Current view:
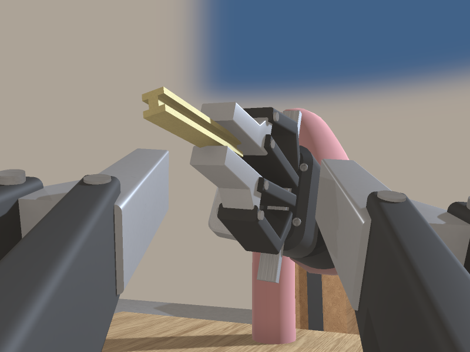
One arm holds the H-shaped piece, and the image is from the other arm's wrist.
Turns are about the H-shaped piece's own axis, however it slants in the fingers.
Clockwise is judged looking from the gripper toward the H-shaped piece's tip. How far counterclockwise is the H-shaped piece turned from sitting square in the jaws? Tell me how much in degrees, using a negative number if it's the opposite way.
-15

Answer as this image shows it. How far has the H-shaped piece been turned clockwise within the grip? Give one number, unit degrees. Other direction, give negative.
-15

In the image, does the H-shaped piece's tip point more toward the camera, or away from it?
Toward
